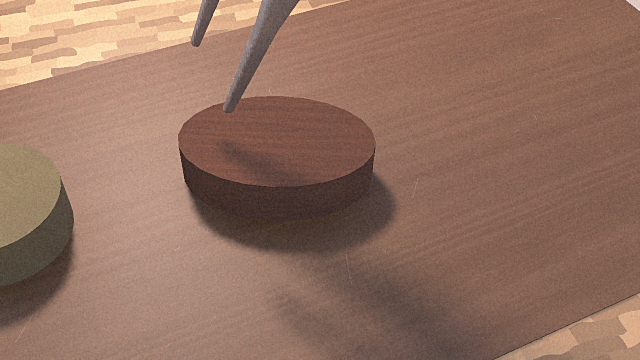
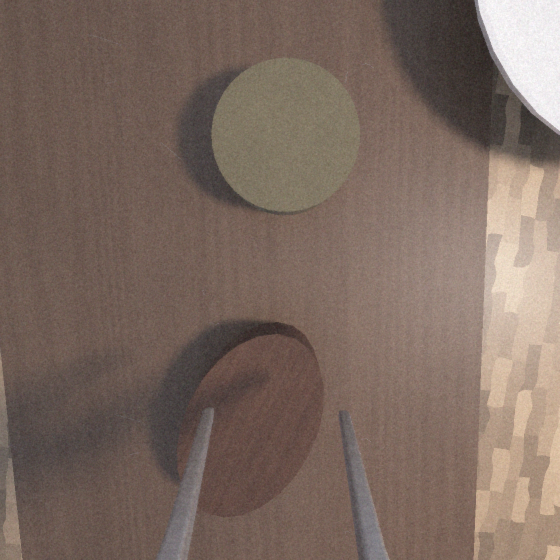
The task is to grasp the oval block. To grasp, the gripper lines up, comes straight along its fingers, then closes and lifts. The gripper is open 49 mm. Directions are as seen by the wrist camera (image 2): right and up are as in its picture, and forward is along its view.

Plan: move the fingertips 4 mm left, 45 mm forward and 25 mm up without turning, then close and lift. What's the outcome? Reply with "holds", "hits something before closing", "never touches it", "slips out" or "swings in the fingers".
slips out

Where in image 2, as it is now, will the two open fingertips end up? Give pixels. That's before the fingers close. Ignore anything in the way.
[221, 331] and [316, 333]

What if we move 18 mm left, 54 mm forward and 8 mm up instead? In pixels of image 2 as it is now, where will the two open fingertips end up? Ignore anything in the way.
[199, 361] and [290, 363]

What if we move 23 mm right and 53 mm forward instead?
[274, 375] and [366, 377]
